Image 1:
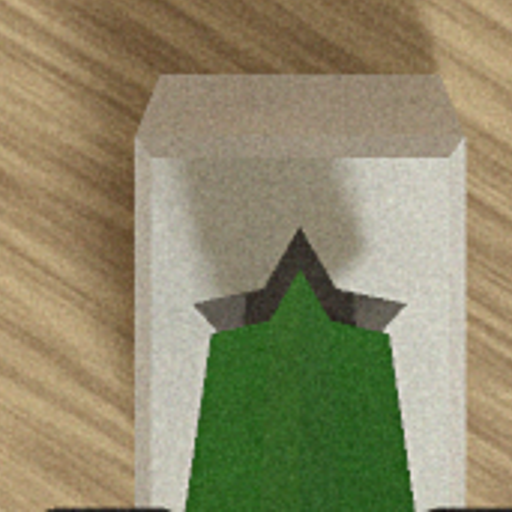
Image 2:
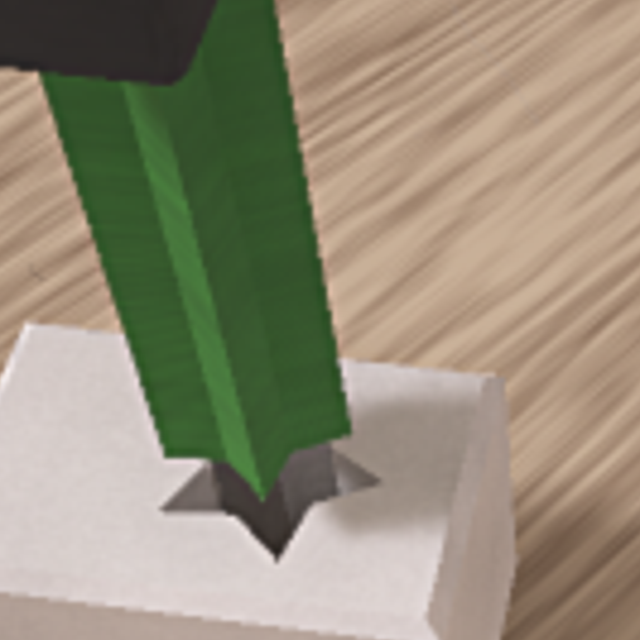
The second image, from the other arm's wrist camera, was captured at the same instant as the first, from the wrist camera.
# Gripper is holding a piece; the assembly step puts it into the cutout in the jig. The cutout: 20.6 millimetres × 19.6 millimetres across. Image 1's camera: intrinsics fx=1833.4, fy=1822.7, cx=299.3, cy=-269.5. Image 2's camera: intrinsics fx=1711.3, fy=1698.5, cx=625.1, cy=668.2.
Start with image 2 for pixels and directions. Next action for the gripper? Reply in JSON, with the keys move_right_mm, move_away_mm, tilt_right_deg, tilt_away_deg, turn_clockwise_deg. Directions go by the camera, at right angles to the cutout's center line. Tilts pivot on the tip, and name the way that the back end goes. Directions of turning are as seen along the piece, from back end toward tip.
{"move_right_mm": 0.1, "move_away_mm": 0.0, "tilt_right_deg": 0, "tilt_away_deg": 0, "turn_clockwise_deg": 0}
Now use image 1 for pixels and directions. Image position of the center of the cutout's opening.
(299, 338)
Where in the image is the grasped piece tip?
(300, 362)
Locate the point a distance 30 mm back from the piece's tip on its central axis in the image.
(300, 499)
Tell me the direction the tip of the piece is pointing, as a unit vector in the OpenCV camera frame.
[0.00, 0.00, 1.00]
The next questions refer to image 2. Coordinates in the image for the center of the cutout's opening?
(269, 469)
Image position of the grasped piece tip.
(257, 423)
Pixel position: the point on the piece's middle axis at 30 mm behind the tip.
(191, 159)
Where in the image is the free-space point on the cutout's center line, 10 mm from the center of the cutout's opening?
(251, 396)
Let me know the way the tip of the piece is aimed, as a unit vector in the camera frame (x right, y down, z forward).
[-0.02, 0.53, 0.85]
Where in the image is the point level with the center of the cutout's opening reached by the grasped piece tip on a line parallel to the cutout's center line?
(268, 469)
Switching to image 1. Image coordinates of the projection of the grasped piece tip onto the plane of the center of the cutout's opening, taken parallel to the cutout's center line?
(300, 339)
